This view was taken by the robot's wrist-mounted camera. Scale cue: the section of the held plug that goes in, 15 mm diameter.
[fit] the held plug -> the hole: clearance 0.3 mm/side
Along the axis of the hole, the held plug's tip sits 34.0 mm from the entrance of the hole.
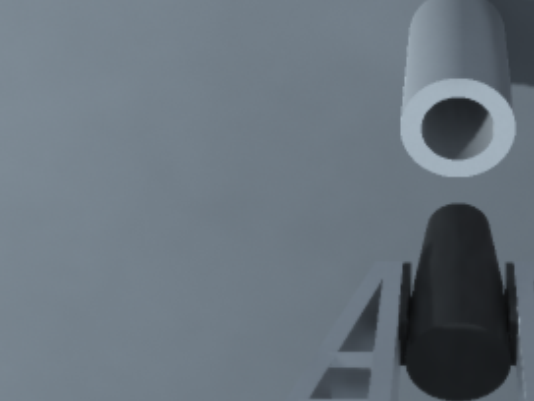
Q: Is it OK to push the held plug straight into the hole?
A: Yes. It's lined up and straight, so push it straight in.
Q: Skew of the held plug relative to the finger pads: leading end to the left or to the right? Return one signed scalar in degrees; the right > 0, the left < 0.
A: 0
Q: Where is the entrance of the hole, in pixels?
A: (457, 129)
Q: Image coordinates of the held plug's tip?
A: (458, 228)
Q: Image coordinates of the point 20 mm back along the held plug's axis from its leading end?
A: (458, 304)
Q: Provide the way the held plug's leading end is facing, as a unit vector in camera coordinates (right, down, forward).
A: [0.00, -0.45, 0.89]
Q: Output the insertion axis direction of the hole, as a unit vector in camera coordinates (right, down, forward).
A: [0.00, -0.45, 0.89]
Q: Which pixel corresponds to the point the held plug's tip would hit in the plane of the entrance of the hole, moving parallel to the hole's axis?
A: (457, 130)
